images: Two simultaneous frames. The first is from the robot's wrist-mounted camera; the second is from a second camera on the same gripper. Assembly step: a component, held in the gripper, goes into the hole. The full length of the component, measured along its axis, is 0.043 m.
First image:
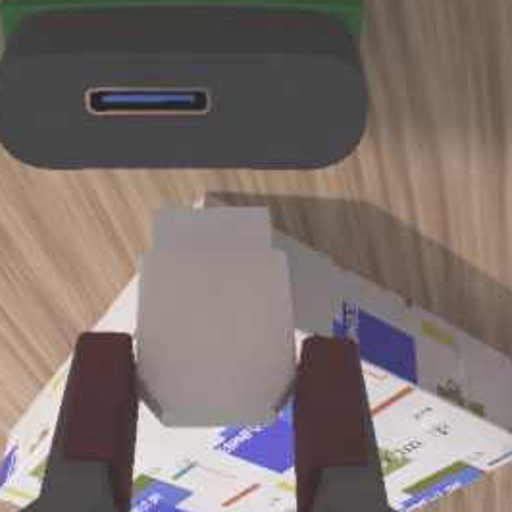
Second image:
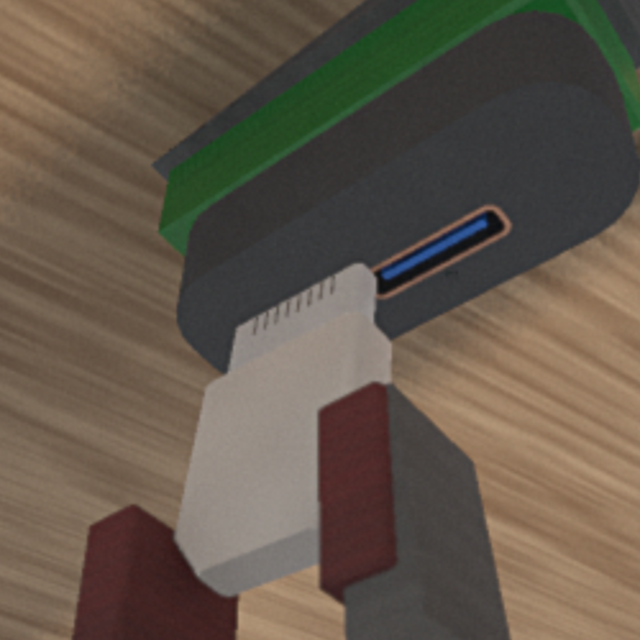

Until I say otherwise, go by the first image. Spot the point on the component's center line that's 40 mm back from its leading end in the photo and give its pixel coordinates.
[217, 402]
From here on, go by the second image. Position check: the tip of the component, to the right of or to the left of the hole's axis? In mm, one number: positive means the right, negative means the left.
-18
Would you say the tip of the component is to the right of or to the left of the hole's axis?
Left
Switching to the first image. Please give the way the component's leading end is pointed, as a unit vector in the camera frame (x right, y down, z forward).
[-0.03, -0.83, 0.56]
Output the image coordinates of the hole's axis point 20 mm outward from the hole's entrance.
[140, 168]
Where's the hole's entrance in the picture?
[148, 100]
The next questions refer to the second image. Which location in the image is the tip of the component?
[304, 305]
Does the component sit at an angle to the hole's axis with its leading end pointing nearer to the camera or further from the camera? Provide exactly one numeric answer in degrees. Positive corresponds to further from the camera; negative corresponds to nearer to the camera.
1.3
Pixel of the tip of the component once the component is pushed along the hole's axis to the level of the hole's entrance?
[308, 229]
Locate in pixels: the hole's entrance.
[433, 254]
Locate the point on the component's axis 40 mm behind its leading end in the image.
[271, 542]
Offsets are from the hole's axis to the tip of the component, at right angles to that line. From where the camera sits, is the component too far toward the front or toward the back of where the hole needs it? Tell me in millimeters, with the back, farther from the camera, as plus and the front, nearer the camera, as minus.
-5 mm
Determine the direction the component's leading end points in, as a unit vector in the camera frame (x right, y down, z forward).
[0.11, -0.75, 0.65]
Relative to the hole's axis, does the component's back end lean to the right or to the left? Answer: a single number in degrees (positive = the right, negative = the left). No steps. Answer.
-3.0
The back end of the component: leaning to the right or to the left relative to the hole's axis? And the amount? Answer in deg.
Left, 3.0 degrees
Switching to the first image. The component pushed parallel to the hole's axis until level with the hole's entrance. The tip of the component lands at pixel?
[211, 158]
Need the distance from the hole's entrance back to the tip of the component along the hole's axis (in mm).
16 mm
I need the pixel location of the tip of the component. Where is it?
[210, 214]
